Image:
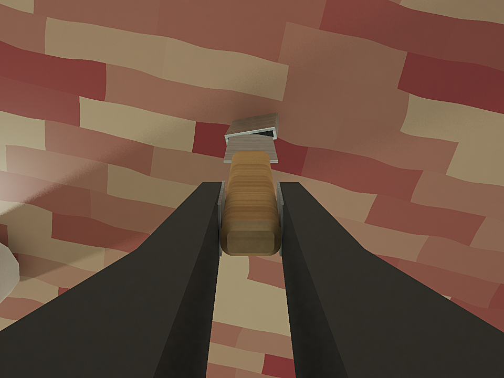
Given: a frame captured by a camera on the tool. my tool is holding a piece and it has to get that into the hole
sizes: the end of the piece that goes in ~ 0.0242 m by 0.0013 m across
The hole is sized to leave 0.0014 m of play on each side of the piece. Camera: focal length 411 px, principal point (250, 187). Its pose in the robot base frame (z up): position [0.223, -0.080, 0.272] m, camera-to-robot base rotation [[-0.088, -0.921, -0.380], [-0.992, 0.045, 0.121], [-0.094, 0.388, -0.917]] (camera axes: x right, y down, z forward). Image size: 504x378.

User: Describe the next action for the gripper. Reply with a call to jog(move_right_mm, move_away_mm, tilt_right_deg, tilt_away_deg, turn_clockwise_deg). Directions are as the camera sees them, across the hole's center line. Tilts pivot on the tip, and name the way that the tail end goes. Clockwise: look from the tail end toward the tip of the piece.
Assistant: jog(0.4, 2.8, -4, 5, -11)
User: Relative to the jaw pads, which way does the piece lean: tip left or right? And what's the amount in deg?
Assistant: 0°
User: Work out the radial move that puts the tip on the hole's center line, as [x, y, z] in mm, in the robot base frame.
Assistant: [-2.7, 0.8, 0.0]
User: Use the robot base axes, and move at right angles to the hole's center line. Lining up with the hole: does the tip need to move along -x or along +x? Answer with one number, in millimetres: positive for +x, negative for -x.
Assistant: -3
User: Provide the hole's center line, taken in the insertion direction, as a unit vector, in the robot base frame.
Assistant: [0.00, 0.00, -1.00]
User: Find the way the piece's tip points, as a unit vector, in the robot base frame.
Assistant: [-0.05, 0.10, -0.99]
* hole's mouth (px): (250, 137)
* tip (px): (250, 134)
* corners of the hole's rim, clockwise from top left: (227, 137), (272, 130), (273, 137), (229, 144)
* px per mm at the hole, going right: 1.7
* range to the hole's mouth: 24.4 cm
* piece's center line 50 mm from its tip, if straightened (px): (240, 163)
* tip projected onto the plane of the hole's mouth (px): (251, 132)
